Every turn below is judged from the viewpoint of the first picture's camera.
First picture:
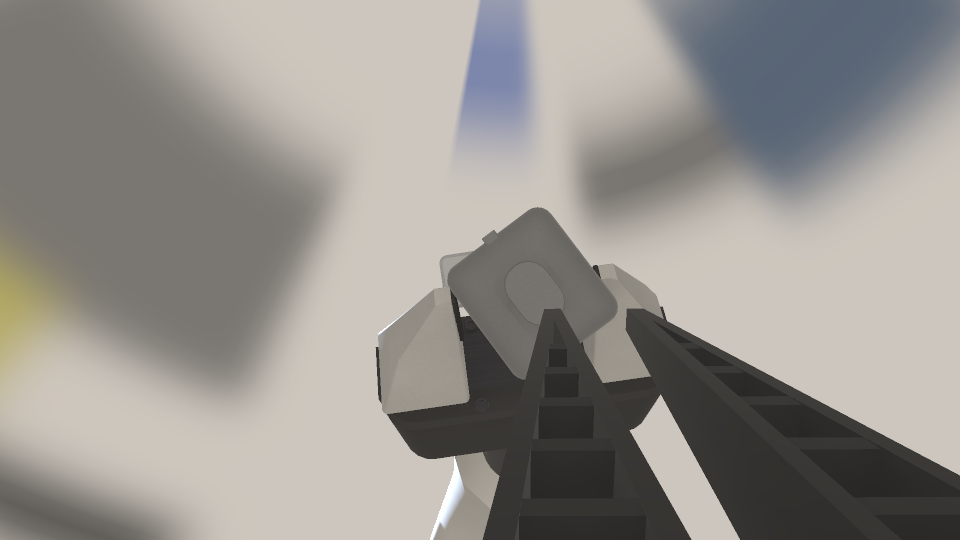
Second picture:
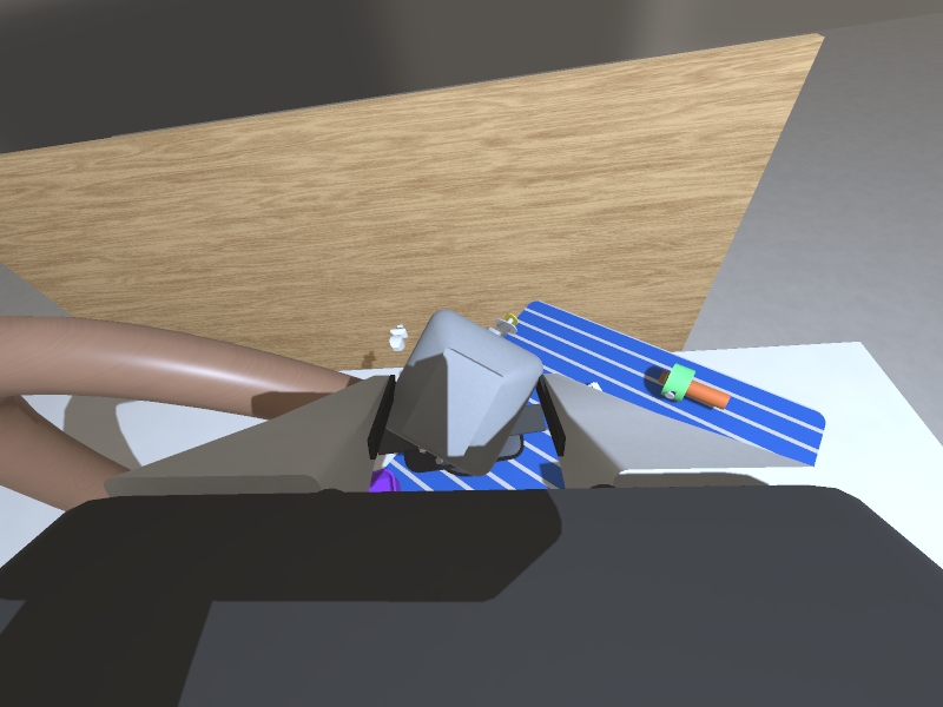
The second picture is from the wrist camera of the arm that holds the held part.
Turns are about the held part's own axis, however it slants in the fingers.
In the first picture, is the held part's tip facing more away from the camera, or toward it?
toward
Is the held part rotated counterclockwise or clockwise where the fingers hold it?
counterclockwise
